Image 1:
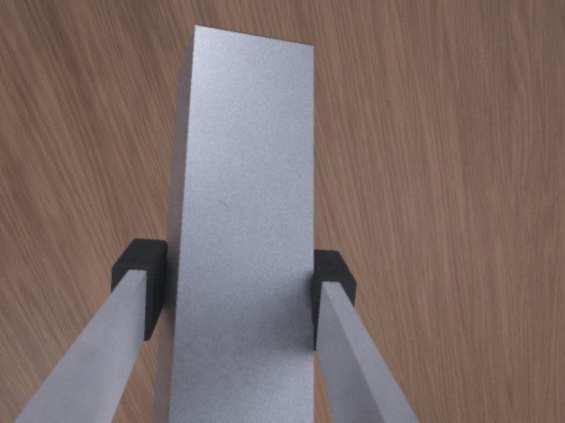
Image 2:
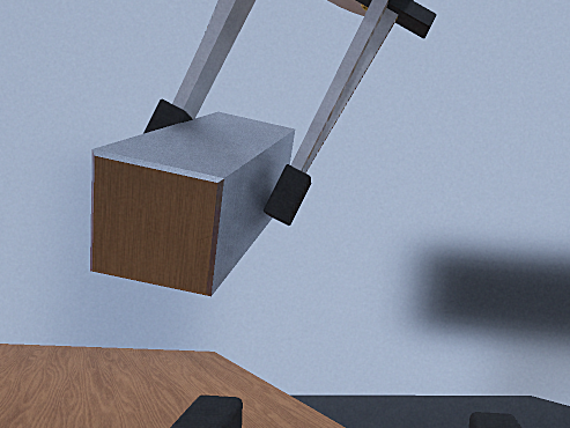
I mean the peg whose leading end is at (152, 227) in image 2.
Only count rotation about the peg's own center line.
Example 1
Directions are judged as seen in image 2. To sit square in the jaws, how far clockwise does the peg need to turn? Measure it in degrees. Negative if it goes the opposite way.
15
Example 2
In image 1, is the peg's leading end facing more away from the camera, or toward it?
Away
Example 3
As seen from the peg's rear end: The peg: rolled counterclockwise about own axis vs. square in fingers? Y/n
No
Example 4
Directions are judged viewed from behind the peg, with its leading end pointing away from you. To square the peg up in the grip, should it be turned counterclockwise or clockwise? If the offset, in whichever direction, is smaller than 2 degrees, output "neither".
Counterclockwise
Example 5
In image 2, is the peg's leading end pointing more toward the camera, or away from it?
Toward
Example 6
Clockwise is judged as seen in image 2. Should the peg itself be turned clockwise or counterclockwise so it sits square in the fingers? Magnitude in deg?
15 degrees clockwise
